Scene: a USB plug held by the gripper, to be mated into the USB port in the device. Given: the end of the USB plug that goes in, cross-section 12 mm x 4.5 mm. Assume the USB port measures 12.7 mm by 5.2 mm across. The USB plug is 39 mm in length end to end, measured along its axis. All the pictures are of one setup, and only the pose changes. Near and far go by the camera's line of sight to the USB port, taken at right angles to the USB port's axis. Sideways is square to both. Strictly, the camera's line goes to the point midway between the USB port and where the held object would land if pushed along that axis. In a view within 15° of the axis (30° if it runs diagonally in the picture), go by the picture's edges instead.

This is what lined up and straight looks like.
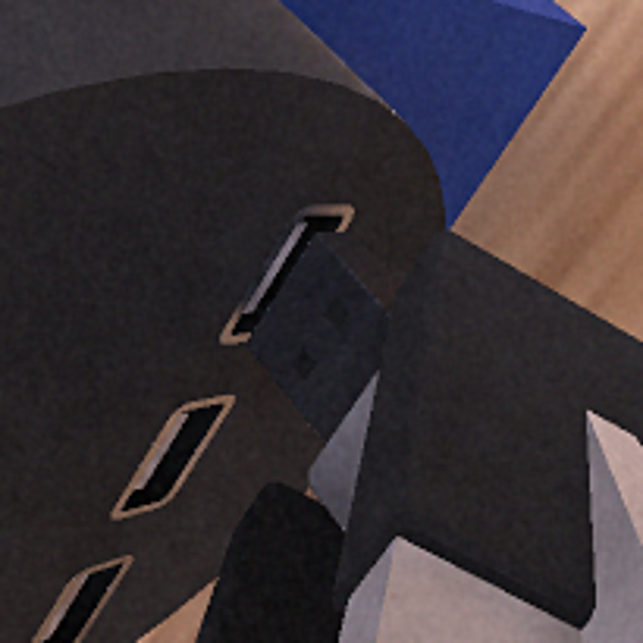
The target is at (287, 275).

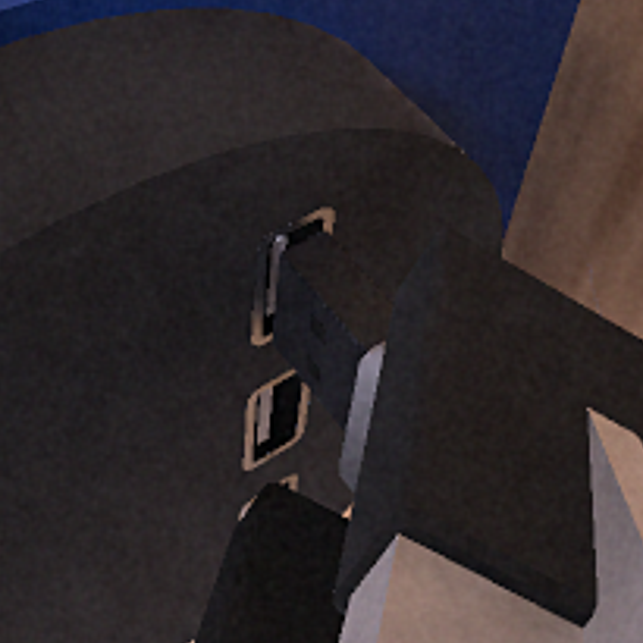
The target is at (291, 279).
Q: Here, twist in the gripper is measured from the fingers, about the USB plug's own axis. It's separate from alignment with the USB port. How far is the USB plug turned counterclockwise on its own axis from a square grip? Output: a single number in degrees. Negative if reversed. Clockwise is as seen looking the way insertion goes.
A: +30.1
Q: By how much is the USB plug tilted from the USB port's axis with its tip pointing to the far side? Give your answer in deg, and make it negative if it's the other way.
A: +0.1
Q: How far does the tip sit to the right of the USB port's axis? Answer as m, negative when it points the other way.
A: -0.0001
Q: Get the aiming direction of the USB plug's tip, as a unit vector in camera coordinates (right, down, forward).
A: [-0.64, -0.63, 0.43]

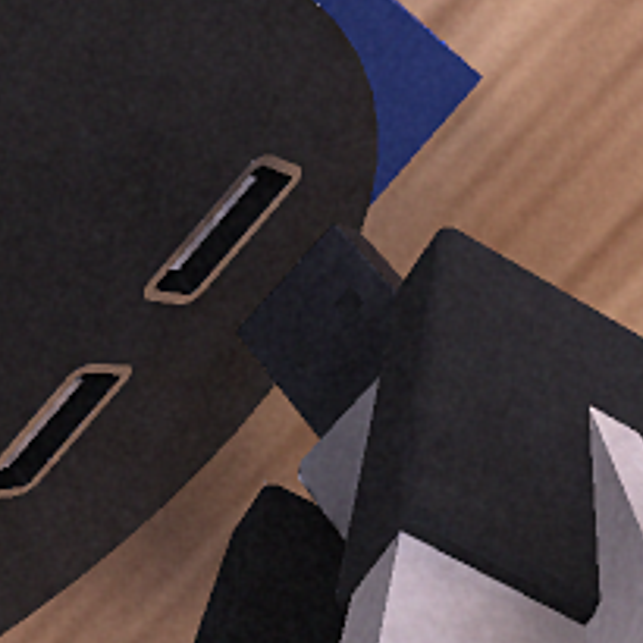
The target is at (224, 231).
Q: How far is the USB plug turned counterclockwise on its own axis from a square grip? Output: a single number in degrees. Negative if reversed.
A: -15.5
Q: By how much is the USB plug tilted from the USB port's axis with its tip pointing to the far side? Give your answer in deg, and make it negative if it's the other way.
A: +1.2
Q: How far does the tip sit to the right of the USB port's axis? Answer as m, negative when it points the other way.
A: +0.0017
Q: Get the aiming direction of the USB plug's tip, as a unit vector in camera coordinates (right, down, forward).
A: [-0.64, -0.66, 0.39]

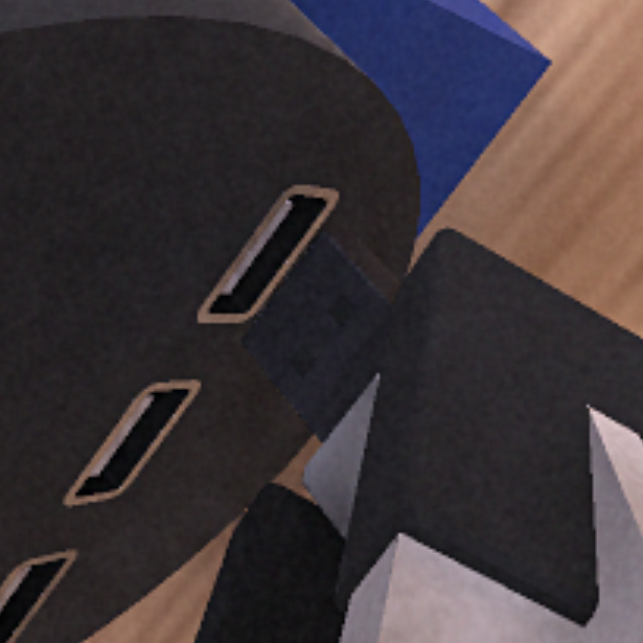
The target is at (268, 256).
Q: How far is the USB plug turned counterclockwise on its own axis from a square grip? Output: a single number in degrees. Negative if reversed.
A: -7.1
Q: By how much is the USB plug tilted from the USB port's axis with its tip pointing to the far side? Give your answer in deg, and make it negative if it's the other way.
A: 0.0
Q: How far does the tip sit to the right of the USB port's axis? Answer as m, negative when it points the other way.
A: +0.0001
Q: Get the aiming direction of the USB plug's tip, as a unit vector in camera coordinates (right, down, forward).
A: [-0.64, -0.63, 0.43]

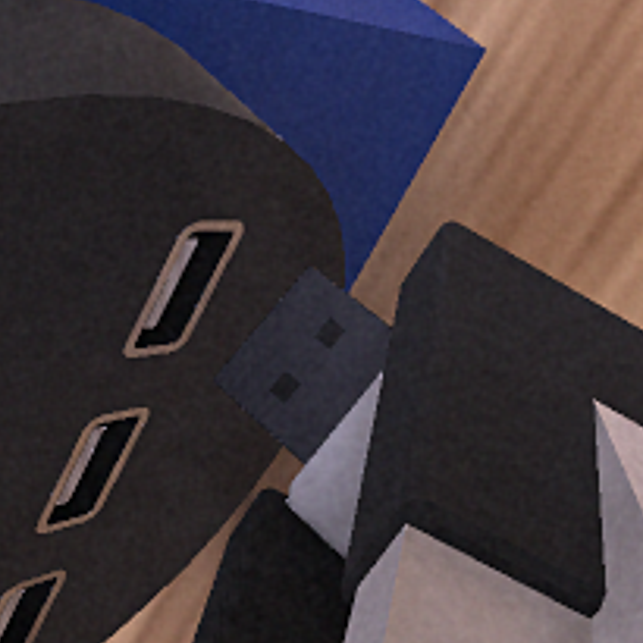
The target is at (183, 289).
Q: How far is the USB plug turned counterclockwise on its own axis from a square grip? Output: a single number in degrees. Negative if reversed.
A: -31.0
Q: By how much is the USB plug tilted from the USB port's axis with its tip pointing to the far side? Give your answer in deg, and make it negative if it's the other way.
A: +3.2
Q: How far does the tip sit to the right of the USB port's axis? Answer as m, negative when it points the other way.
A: +0.0030
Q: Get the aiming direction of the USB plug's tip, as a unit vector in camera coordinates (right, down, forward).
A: [-0.74, -0.49, 0.47]

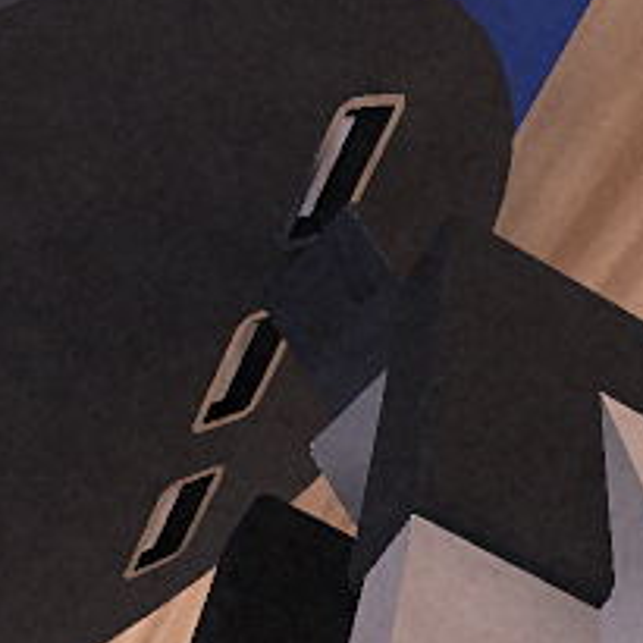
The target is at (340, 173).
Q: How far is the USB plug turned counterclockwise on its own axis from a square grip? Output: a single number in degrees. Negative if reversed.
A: +0.2
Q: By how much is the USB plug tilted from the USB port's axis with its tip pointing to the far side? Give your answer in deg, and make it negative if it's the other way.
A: -6.8
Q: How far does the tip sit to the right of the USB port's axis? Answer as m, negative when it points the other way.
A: -0.0052
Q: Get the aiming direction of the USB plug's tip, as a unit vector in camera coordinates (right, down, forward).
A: [-0.57, -0.76, 0.33]

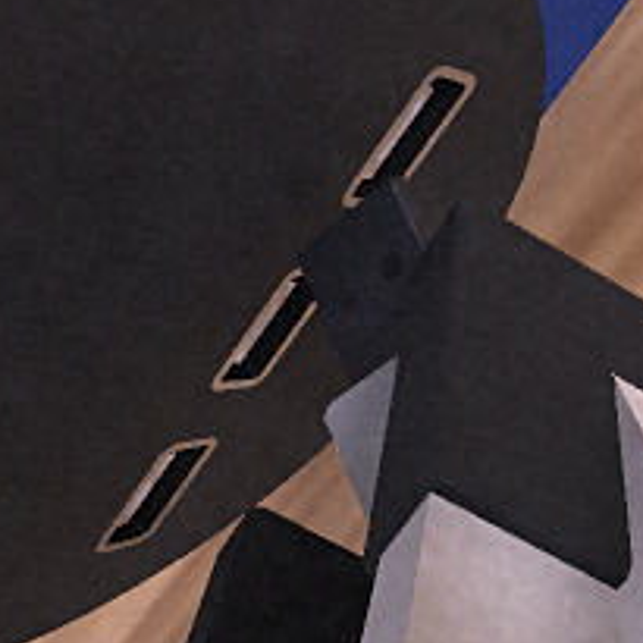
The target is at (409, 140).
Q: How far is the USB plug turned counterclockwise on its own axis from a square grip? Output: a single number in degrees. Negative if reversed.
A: +3.6
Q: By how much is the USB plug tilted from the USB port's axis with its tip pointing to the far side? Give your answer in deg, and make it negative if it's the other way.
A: -6.5
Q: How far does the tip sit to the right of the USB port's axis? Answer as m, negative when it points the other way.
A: -0.0072
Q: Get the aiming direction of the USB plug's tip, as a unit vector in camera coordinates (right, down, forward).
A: [-0.43, -0.85, 0.32]

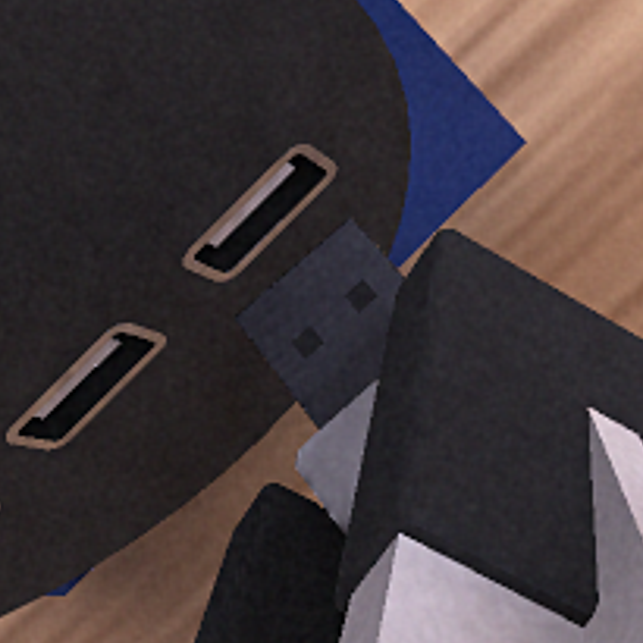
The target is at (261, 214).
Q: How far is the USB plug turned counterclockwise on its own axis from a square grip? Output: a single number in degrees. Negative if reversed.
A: -28.4
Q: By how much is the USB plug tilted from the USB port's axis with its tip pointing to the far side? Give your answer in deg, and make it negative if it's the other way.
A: -7.7
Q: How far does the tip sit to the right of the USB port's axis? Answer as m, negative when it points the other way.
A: -0.0004
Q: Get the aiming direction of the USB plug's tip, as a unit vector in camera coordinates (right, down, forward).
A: [-0.63, -0.68, 0.38]
